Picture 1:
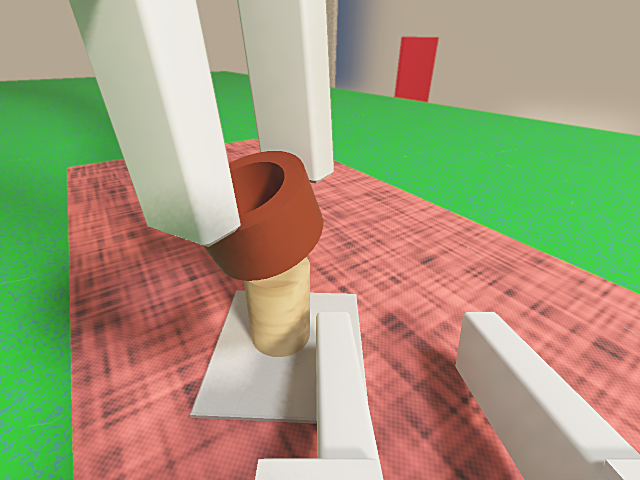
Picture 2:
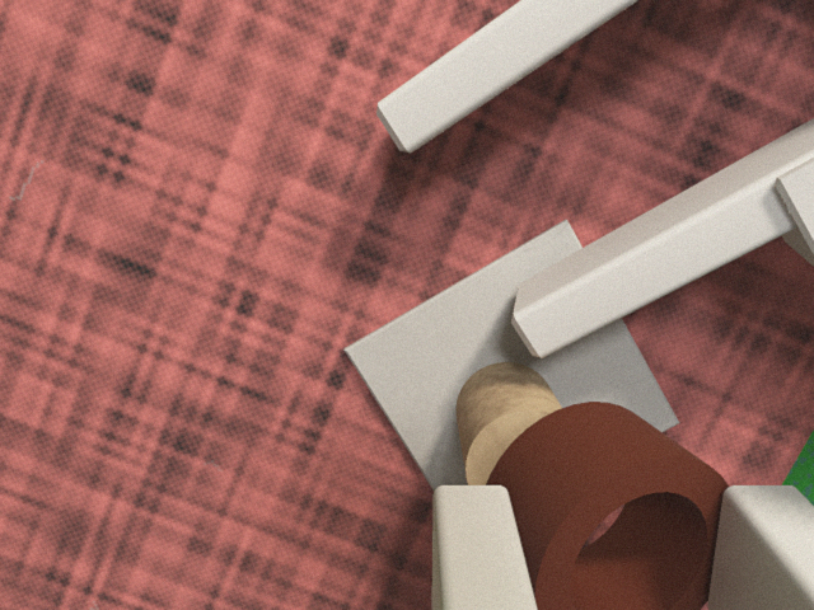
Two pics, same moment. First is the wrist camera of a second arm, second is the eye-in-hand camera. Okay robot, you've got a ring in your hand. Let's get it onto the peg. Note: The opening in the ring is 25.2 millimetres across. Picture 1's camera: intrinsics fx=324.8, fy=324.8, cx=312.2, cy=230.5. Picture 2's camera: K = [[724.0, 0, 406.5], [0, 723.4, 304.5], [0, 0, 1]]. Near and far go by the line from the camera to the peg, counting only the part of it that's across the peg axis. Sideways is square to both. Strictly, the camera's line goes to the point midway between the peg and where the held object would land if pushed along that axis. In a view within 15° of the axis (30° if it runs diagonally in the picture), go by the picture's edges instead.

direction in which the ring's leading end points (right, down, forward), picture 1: [0.28, 0.69, 0.66]
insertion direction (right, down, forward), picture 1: [0.00, 0.87, 0.50]
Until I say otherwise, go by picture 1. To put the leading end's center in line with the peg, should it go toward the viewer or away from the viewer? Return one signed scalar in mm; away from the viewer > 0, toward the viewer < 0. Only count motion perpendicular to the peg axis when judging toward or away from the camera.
6
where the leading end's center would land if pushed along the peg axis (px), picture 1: (272, 275)
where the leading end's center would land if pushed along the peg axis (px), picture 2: (554, 457)
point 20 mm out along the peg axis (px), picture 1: (273, 218)
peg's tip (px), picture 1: (276, 266)
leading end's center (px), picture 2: (571, 495)
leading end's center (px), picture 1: (268, 234)
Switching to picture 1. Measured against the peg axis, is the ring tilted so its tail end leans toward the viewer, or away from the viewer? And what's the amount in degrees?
11 degrees toward
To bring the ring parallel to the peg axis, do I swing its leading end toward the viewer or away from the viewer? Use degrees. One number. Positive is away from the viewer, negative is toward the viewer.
-11
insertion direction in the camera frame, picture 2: [0.01, -0.20, 0.98]
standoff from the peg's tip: 17 mm
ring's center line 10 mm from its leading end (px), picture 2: (604, 527)
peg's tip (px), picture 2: (526, 468)
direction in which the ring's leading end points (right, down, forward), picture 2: [-0.34, -0.30, 0.89]
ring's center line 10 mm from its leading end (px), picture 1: (256, 212)
